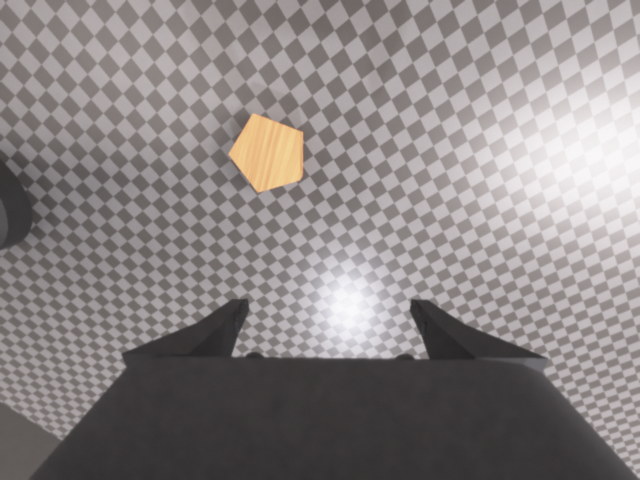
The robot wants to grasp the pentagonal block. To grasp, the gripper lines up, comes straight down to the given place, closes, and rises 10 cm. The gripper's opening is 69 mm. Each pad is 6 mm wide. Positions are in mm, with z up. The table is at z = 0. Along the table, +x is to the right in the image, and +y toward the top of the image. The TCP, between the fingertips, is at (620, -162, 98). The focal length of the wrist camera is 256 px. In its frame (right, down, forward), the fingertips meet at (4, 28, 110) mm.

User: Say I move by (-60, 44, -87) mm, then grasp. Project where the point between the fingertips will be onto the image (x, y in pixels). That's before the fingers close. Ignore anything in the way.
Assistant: (241, 172)

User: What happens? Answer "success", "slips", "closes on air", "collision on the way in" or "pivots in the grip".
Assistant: collision on the way in
